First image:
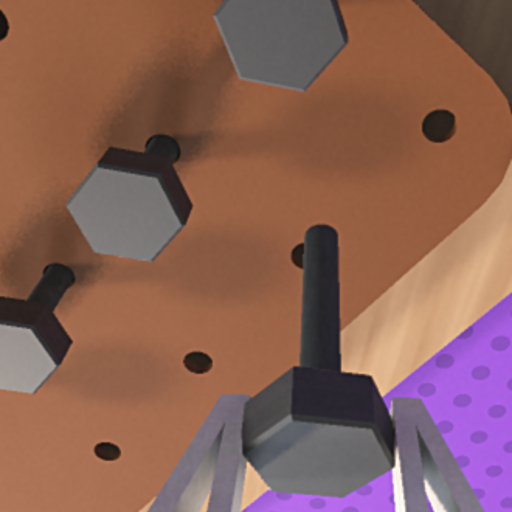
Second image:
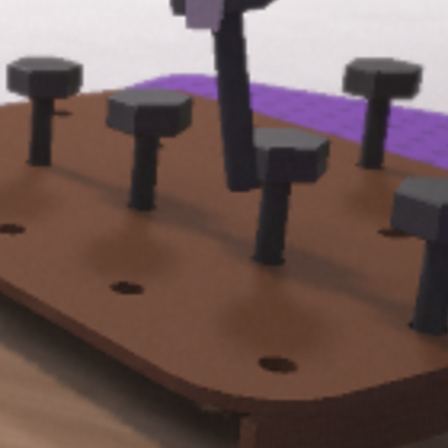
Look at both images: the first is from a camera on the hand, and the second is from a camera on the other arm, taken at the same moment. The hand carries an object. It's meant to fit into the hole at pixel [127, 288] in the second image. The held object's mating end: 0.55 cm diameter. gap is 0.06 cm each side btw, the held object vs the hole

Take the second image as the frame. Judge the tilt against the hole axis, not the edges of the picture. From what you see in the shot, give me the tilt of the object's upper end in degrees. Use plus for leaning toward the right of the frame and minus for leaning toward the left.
-10°
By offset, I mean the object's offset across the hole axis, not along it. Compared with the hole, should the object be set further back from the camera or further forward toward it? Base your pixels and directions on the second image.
Further back
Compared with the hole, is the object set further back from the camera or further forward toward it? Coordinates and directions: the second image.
Further forward
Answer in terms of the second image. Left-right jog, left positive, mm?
18 mm
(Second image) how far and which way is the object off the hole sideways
18 mm right
